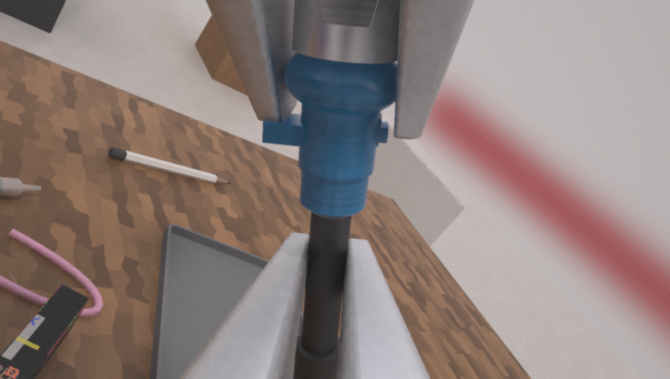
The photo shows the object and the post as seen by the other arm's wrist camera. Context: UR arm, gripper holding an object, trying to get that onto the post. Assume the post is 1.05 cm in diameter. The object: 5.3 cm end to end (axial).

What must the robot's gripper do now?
Shift the object 8 mm farther from the camera. Then guide it straight on.
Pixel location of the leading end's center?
[332, 201]
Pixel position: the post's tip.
[331, 209]
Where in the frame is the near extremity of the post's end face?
[330, 219]
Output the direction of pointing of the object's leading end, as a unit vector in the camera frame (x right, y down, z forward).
[-0.09, 0.91, 0.41]
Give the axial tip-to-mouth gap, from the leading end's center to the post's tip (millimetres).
6 mm
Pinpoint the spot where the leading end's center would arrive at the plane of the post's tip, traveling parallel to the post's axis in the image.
[330, 224]
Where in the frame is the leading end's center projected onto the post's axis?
[333, 188]
